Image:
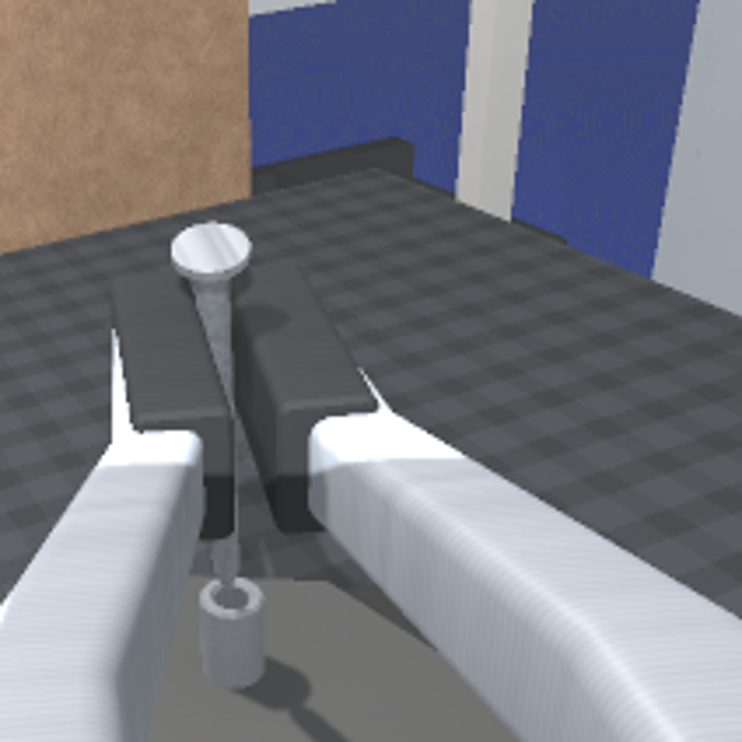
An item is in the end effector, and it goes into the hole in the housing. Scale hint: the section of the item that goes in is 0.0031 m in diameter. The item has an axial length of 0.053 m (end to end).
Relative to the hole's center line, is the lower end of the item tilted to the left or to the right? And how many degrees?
Right, 1°

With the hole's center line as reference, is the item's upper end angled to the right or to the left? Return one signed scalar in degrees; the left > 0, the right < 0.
1

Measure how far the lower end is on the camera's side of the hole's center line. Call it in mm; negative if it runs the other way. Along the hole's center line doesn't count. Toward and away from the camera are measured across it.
1.3

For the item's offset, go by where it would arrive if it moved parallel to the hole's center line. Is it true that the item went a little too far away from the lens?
No

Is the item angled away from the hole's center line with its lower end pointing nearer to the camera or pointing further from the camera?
Further

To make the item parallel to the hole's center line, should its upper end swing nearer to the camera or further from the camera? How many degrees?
Further, 17°

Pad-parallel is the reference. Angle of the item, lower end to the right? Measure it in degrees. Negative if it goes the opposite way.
3

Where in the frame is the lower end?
(227, 590)

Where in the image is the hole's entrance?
(231, 594)

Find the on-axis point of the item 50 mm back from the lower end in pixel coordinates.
(211, 273)

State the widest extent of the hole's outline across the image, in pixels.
35 px

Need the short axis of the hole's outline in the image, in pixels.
23 px

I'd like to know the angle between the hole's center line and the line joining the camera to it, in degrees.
50°

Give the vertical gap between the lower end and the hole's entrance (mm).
1.7 mm

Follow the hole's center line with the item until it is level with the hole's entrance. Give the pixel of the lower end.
(227, 601)
